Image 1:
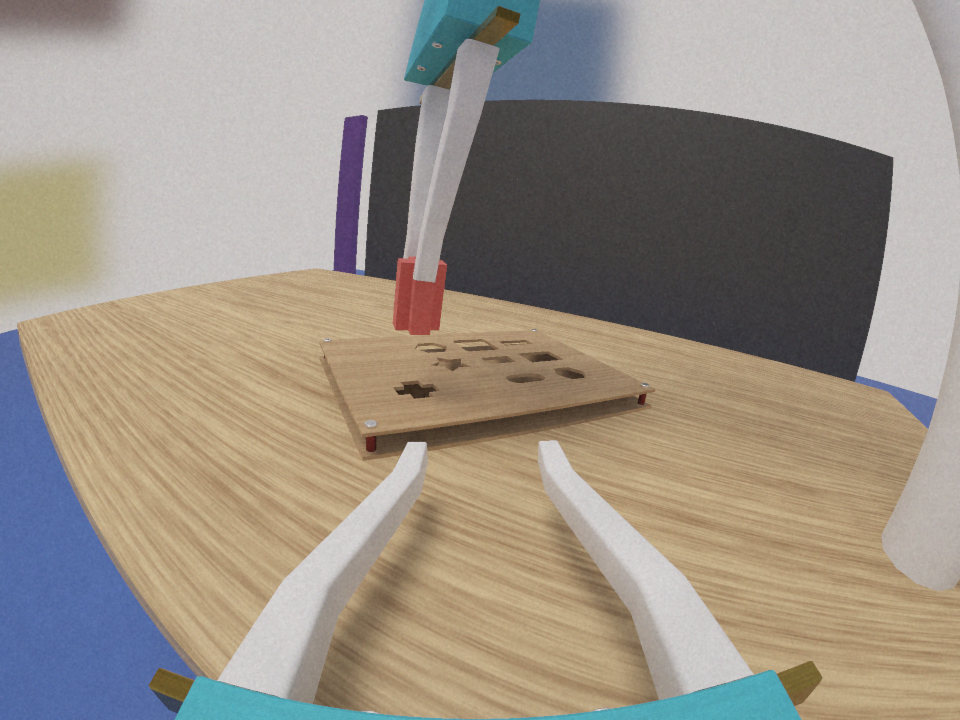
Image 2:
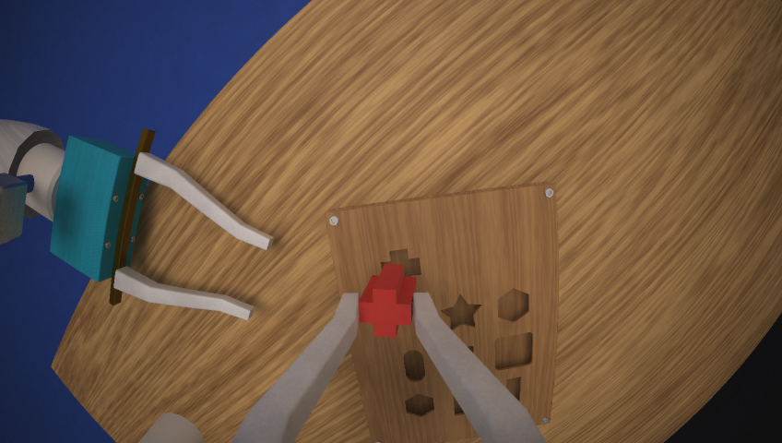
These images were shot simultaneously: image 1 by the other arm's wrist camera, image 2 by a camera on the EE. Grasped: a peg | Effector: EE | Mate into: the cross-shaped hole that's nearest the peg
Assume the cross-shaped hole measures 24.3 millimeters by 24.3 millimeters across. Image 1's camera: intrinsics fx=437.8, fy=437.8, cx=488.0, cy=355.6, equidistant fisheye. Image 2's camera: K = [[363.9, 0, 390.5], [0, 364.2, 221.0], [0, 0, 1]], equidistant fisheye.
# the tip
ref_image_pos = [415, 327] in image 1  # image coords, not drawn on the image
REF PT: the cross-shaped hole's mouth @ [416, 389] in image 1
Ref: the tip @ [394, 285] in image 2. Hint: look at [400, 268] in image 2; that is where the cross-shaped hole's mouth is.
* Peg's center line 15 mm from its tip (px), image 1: [418, 299]
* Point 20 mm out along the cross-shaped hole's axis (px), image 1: [418, 355]
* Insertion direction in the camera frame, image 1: [-0.10, 0.95, 0.31]
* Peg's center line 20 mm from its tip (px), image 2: [389, 300]
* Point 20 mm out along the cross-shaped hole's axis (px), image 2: [400, 279]
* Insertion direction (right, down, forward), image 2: [0.04, -0.18, 0.98]
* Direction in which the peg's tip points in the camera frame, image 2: [0.13, -0.20, 0.97]
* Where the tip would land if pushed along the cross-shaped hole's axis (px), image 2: [395, 264]
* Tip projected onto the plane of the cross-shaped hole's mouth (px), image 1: [412, 391]

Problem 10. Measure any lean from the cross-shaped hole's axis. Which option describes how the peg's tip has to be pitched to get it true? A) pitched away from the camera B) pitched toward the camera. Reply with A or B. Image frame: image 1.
B

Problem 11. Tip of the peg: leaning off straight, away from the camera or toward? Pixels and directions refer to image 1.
Away

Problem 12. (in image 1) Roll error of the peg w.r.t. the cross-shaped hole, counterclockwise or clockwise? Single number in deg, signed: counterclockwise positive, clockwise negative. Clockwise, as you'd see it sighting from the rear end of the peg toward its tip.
-8

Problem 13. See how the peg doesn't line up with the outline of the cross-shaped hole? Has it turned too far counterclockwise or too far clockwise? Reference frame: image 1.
clockwise

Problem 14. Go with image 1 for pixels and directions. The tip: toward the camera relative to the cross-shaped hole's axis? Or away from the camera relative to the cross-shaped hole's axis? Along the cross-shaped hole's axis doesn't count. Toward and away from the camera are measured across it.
Toward

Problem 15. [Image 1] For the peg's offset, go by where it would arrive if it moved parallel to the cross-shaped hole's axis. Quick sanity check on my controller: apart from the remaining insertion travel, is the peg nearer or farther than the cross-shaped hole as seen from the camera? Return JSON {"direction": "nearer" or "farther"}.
{"direction": "nearer"}

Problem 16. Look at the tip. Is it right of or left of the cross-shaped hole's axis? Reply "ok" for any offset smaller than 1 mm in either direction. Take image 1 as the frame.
Left

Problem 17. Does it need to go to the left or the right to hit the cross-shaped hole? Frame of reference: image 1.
right
